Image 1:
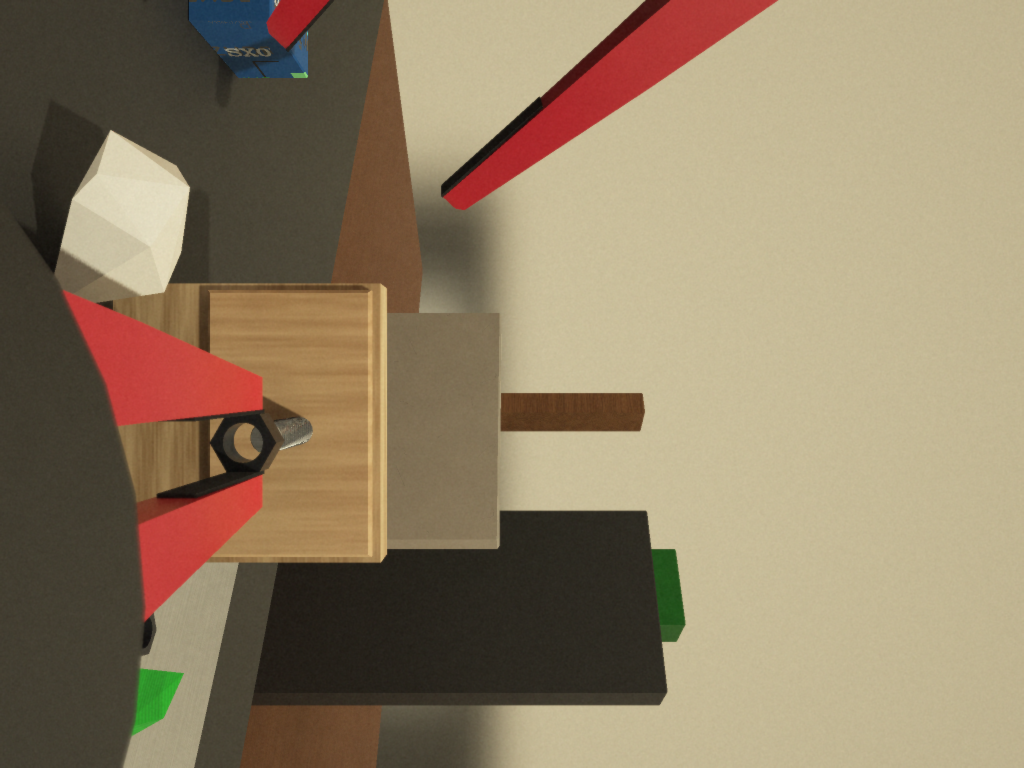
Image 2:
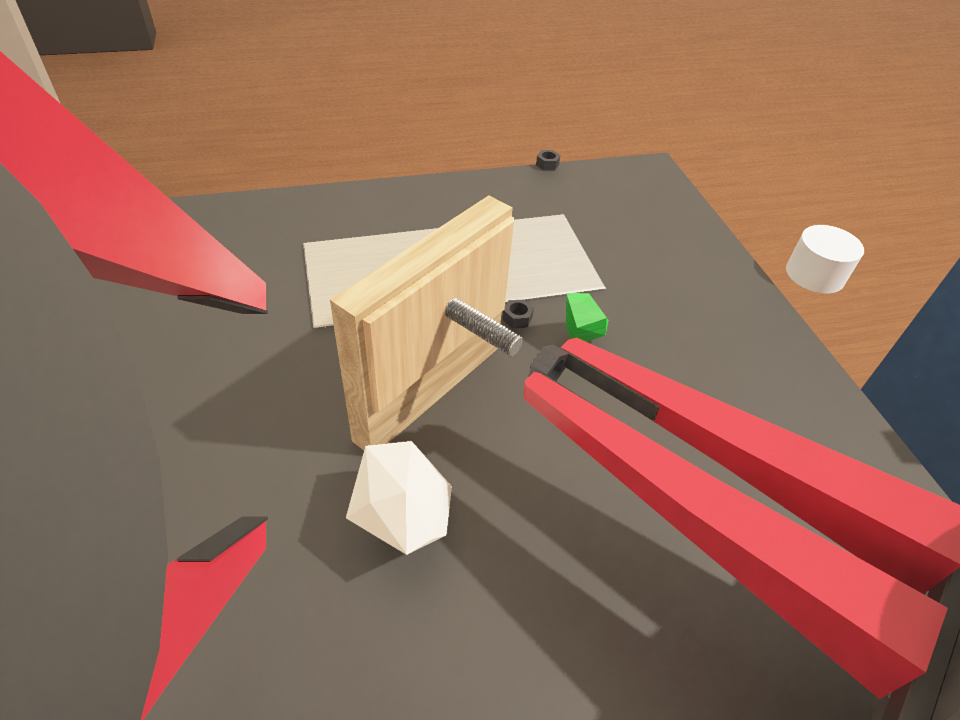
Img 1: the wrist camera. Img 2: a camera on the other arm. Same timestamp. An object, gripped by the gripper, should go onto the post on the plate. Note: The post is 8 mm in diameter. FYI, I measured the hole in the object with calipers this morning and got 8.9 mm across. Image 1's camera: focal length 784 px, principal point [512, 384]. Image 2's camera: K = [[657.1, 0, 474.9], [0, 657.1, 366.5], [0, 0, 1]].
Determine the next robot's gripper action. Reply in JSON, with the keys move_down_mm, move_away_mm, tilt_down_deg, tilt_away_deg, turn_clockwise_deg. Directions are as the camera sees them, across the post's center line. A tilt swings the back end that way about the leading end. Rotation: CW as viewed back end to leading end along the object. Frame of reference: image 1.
{"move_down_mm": 0.0, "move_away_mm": 0.3, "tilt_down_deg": 0, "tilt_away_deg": 0, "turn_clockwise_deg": 0}
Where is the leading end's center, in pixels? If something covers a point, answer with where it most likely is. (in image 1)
[253, 440]
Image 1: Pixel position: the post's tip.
[265, 437]
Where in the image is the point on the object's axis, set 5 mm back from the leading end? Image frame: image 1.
[245, 442]
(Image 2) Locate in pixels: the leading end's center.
[540, 361]
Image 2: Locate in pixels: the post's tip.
[516, 347]
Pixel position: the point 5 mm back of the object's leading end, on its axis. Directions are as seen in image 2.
[552, 368]
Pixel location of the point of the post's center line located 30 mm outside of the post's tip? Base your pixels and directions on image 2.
[588, 391]
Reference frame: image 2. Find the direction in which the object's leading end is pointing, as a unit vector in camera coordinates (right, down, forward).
[-0.77, -0.50, 0.40]
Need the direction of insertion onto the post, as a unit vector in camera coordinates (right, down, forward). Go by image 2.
[-0.77, -0.50, 0.40]
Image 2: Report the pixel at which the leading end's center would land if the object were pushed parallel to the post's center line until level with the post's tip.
[516, 346]
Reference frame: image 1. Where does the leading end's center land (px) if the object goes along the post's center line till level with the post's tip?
[266, 437]
